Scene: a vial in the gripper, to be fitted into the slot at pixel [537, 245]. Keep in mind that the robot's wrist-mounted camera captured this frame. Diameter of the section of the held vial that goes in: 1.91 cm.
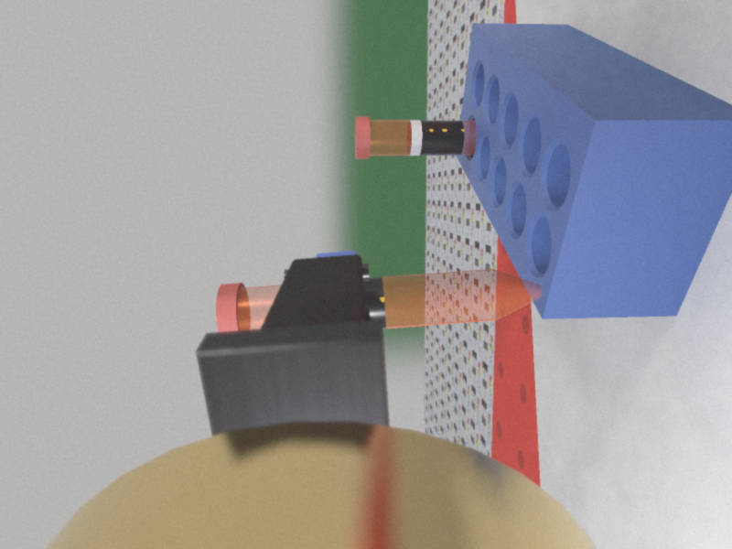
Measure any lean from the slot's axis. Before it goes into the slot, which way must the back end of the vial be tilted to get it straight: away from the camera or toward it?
The back end must be tilted 4° toward the camera.
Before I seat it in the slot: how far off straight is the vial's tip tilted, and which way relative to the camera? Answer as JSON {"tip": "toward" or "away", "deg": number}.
{"tip": "toward", "deg": 4}
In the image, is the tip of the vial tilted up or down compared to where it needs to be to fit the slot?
up
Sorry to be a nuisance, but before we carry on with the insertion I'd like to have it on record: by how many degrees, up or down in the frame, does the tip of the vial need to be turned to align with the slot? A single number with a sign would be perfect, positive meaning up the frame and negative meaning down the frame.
-3°
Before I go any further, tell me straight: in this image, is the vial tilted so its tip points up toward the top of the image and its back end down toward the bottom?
Yes
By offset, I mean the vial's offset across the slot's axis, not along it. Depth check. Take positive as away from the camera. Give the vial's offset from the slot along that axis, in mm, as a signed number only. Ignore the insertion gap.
-9
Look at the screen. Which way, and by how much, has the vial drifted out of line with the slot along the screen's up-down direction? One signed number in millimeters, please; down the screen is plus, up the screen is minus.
+17 mm
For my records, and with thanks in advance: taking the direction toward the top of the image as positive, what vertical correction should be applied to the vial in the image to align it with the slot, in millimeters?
+17 mm
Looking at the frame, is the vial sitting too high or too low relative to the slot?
Too low
